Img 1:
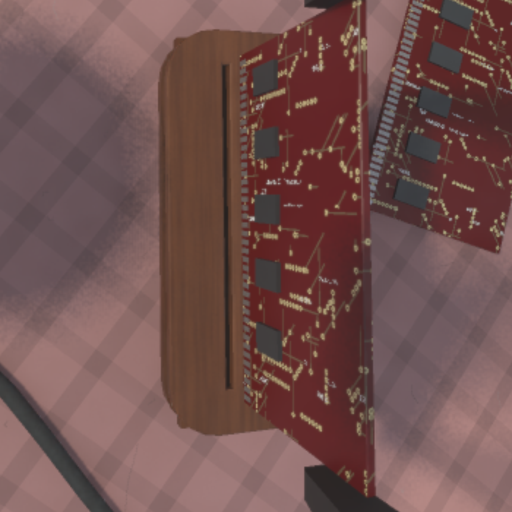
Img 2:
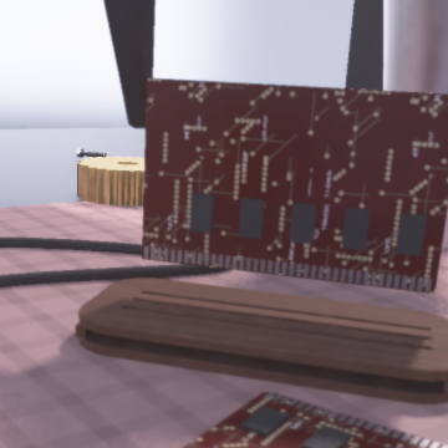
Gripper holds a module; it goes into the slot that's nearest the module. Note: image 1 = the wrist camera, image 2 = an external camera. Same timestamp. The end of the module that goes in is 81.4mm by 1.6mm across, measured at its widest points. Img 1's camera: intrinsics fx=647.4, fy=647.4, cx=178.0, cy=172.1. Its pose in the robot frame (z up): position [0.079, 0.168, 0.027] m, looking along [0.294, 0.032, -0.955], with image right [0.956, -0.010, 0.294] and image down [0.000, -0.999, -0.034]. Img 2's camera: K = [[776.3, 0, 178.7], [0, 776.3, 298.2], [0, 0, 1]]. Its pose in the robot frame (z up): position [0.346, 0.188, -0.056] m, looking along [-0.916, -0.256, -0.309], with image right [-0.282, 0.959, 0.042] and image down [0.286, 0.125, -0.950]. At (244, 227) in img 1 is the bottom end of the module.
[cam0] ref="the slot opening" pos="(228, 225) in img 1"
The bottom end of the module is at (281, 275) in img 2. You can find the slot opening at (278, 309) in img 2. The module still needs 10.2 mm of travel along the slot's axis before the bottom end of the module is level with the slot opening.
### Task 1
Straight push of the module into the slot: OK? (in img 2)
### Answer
Yes. It's lined up and straight, so push it straight in.
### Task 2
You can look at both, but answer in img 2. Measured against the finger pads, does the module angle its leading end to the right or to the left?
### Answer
left
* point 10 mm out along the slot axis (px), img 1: (243, 227)
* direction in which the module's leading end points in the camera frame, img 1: [-0.29, 0.03, 0.96]
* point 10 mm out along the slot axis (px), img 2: (281, 275)
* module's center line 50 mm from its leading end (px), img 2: (297, 88)
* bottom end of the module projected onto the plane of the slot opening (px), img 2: (278, 309)
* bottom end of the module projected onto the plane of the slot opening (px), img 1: (228, 225)
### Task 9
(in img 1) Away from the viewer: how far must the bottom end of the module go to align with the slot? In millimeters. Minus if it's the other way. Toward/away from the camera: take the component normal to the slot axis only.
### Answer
-0.1
